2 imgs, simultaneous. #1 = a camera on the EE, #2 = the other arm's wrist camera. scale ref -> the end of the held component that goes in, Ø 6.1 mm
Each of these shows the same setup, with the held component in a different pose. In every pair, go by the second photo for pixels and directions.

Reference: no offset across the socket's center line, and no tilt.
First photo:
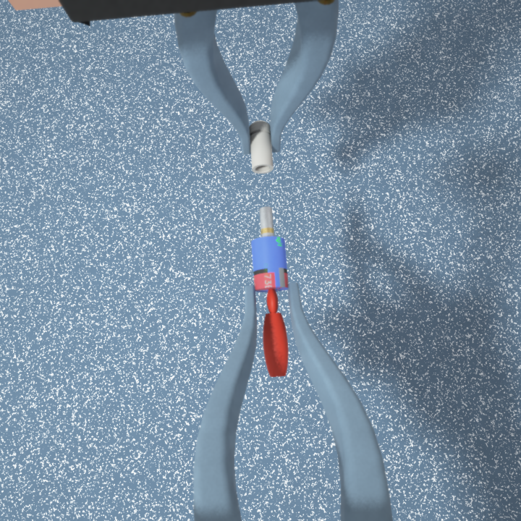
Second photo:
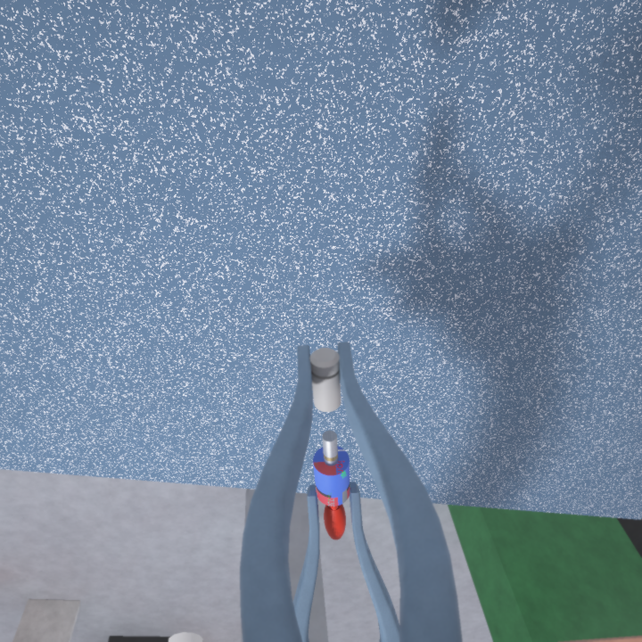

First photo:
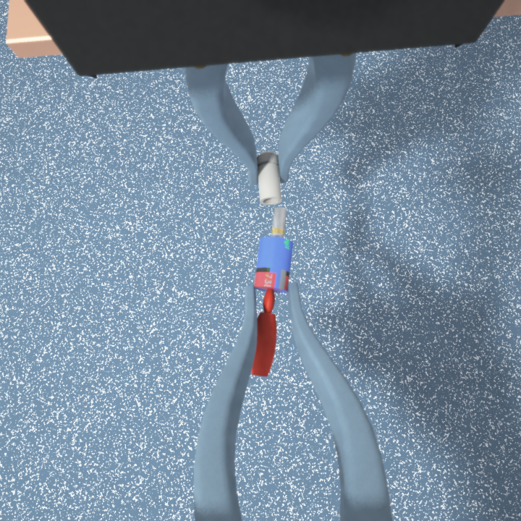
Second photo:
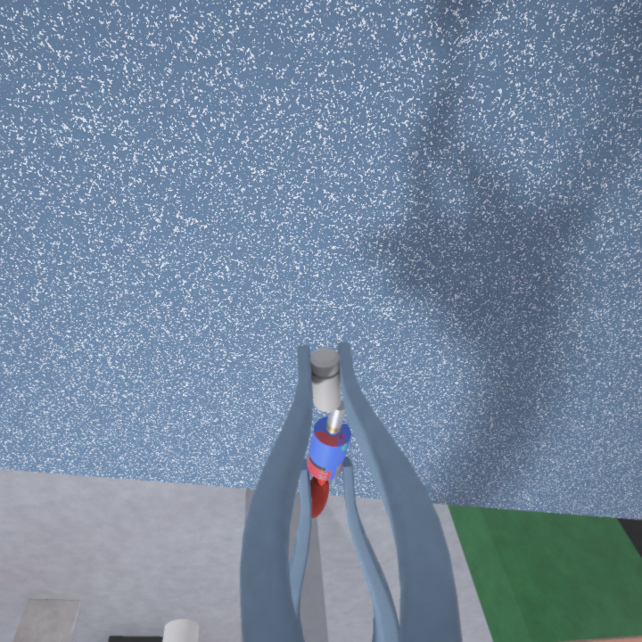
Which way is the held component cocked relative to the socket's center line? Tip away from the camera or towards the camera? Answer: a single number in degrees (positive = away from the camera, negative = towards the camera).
0

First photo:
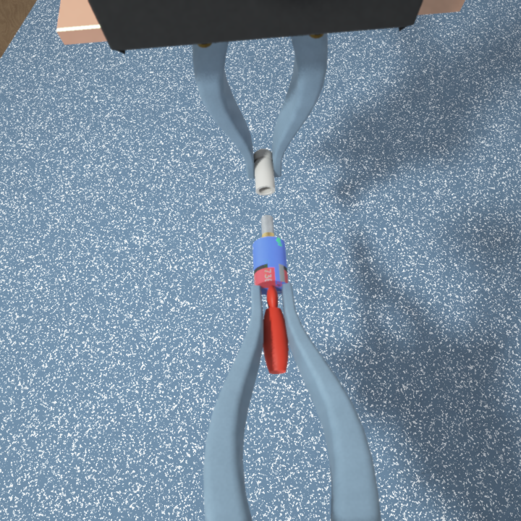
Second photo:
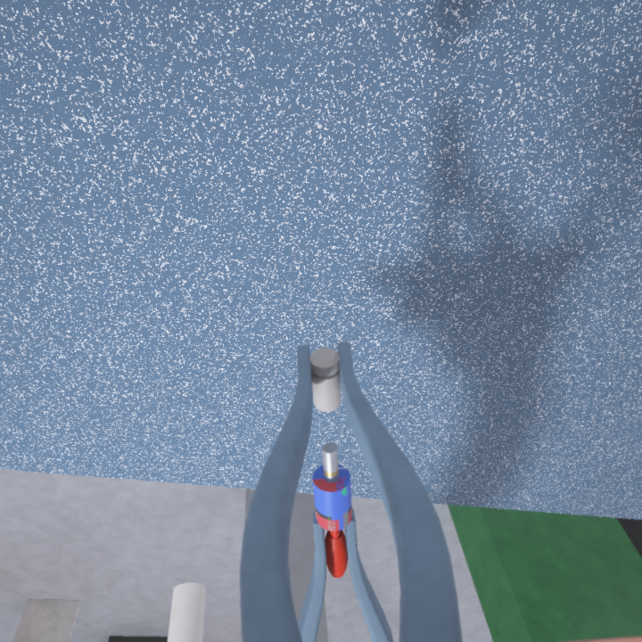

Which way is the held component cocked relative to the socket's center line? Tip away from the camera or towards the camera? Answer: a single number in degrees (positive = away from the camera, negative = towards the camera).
10

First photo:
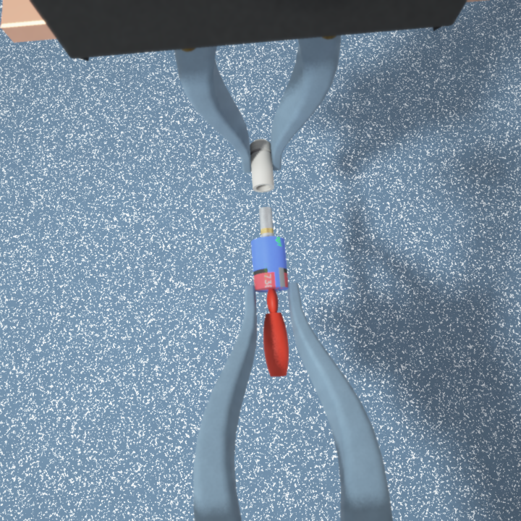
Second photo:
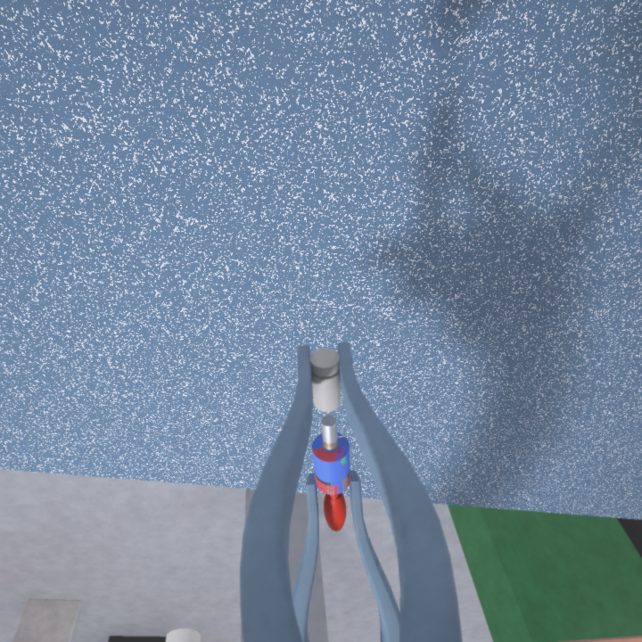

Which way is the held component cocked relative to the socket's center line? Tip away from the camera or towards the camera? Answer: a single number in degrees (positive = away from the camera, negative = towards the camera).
0

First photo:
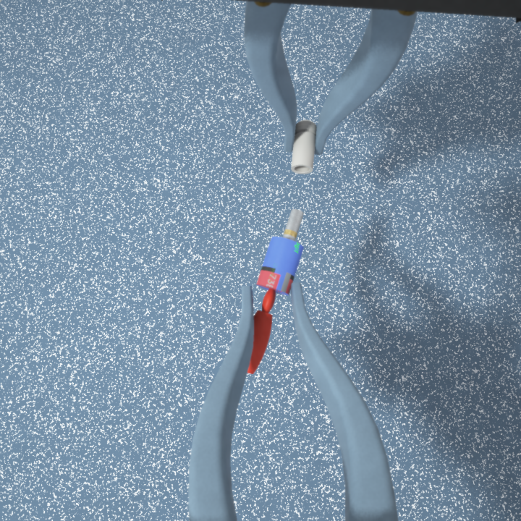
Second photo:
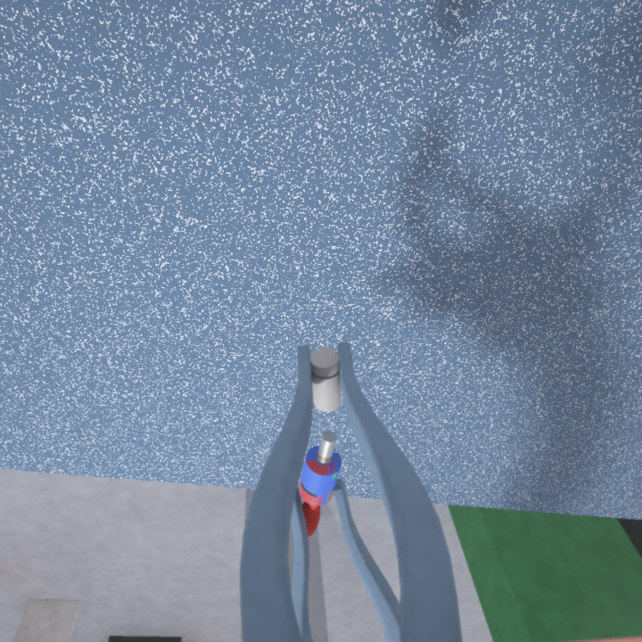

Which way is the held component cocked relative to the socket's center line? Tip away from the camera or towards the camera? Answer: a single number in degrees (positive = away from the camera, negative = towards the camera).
0

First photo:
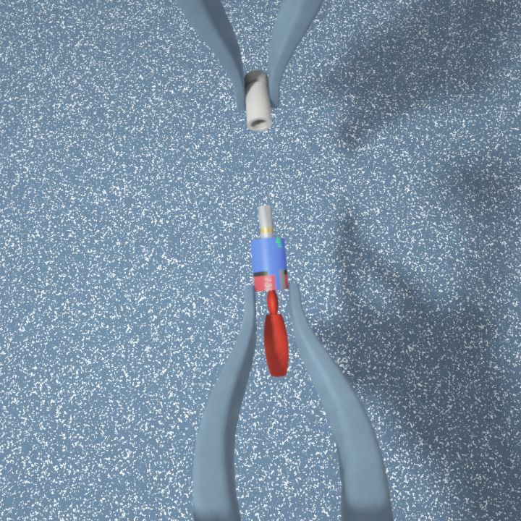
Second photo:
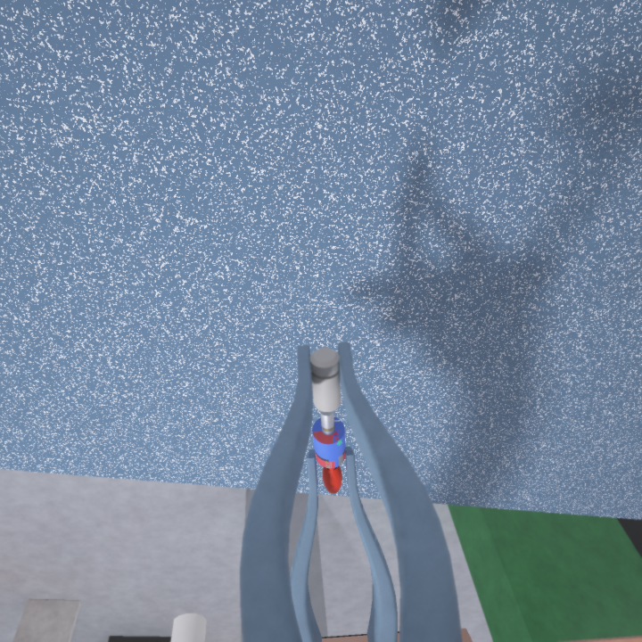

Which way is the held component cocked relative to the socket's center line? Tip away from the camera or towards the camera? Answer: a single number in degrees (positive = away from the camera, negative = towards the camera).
-7
